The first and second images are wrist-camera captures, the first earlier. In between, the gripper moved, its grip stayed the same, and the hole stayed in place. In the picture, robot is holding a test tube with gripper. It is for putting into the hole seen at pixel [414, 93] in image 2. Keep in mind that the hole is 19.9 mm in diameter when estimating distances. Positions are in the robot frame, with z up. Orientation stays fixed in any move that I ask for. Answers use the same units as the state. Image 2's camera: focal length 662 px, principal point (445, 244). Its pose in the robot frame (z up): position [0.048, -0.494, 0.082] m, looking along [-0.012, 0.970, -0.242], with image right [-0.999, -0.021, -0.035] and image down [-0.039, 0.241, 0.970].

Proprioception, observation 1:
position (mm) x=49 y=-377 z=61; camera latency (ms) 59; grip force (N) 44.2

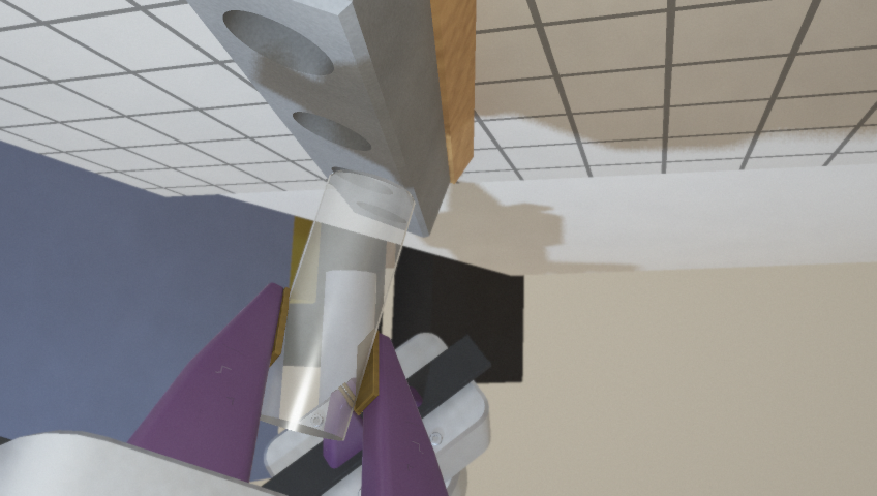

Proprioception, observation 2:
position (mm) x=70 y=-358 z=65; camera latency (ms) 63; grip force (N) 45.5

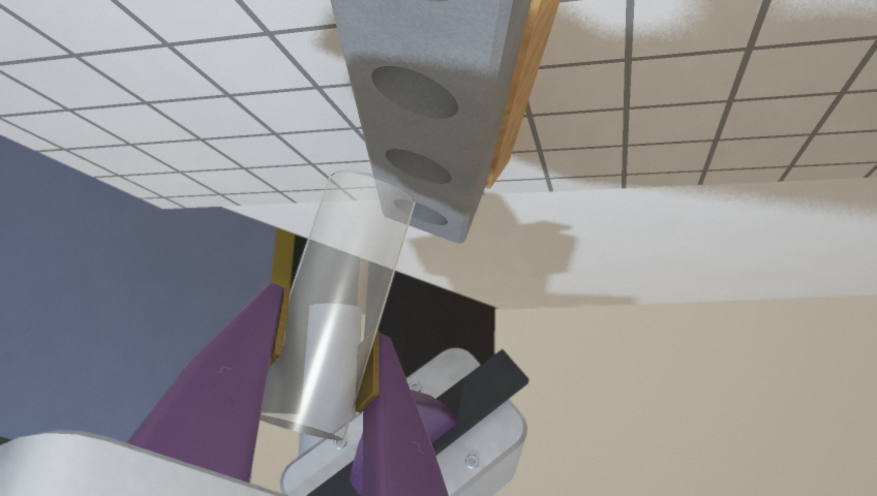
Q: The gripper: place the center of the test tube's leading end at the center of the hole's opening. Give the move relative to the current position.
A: x=-8 y=-1 z=-21
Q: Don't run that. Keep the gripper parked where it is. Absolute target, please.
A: x=70 y=-358 z=65
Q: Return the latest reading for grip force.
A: 45.5 N
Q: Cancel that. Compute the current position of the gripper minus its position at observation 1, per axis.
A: x=21 y=19 z=4
